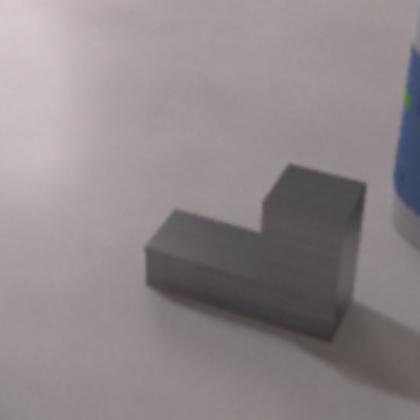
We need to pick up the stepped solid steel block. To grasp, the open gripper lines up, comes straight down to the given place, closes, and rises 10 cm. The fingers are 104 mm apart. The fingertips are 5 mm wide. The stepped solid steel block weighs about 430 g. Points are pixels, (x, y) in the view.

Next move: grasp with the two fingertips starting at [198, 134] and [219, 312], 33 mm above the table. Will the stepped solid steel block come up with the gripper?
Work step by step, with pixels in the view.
Way in: clear.
Between the pads: nothing. They close 14 mm to the side of it.
Answer: No
